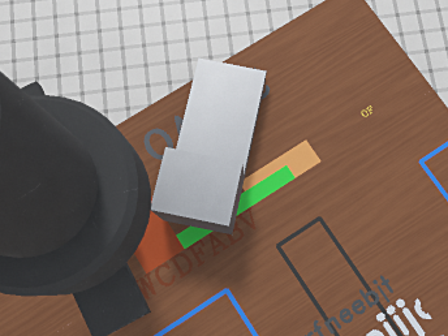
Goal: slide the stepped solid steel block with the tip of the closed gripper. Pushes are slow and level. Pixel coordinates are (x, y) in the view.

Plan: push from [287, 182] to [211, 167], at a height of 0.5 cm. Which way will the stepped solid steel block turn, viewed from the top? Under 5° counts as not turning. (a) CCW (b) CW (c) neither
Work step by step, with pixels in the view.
In the view, it goes mostly left.
The center of mass is at [209, 162]. Projected to the push's height, it's at [210, 166].
The push's line passes through the center of mass.
Pushing left, through the center of mass, slides it with almost no turn.
Answer: c
